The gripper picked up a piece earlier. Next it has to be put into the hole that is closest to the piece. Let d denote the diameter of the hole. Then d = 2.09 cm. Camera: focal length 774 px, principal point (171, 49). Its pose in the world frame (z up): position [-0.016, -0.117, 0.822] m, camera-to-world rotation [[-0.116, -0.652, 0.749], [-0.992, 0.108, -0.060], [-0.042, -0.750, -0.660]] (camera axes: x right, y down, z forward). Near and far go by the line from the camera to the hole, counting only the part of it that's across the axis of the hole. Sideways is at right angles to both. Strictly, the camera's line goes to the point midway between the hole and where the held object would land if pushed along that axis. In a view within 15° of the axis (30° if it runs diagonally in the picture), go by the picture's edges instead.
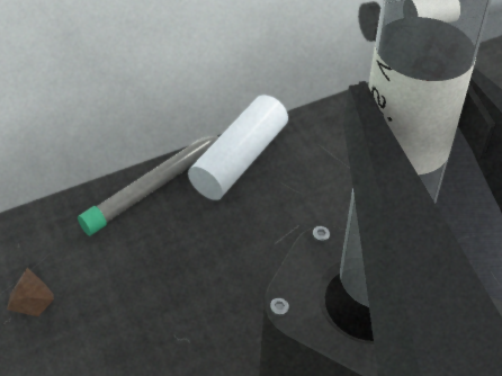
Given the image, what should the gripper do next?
It's lined up and straight, so push it straight in.
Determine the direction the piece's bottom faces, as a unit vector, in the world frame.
[0.00, -0.02, -1.00]
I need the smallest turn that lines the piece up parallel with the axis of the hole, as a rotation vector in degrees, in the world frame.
[1, 0, 0]
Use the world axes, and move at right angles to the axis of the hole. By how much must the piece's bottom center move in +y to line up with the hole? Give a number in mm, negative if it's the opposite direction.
1
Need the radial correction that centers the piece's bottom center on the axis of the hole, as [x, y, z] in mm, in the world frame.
[0.8, 0.7, 0.0]
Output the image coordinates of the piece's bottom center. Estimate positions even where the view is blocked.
(375, 278)
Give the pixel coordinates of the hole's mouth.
(366, 299)
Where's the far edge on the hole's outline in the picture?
(374, 266)
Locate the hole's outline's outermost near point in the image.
(358, 334)
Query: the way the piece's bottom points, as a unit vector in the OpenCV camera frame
[0.06, 0.75, 0.66]
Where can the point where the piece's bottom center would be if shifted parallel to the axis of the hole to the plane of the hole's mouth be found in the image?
(370, 301)
